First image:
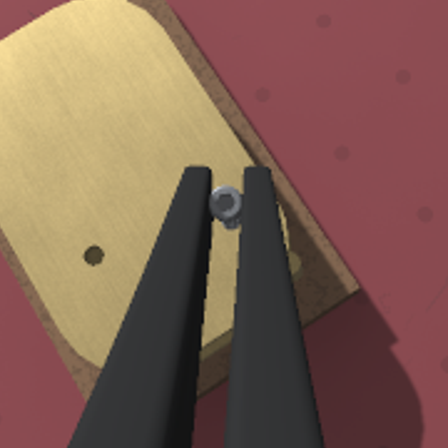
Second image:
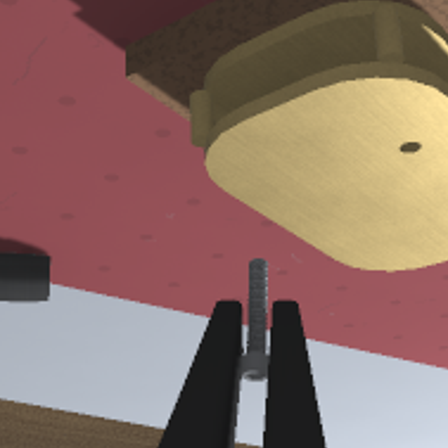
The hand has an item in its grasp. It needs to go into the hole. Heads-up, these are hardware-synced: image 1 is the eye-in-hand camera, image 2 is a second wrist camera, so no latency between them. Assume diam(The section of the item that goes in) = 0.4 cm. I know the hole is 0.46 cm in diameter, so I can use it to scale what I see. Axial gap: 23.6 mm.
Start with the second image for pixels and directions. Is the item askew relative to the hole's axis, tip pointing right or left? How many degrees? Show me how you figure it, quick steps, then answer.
Tip at (258,262)
20 mm back along its center line: (256,352)
If it were straight, that would be at (264,355)
The difference has a component of 6.5 px left
At about 5.14 px/mm, that's 6.5 / 5.14 = 1.3 mm
Its back end leans asin(1.3 / 20) = 4° that way, so its tip points right
Final answer: right, 4°

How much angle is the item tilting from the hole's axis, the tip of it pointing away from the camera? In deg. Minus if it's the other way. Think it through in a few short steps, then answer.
If it were straight, the item would be seen about 65° from end-on
It's seen about 61° from end-on
Its back end leans 65 - 61 = 4° towards the camera, so its tip points away from the camera
Final answer: 4

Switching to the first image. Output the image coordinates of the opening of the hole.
(93,255)

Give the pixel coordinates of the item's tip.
(231,221)

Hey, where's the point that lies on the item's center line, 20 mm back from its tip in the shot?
(226,206)

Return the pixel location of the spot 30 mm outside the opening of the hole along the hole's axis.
(58,227)

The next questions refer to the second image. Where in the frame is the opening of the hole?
(410,147)

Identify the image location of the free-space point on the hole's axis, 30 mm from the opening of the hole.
(428,276)

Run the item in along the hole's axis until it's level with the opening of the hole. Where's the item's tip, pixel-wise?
(253,162)

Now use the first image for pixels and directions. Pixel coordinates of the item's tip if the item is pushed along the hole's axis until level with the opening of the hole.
(242,243)
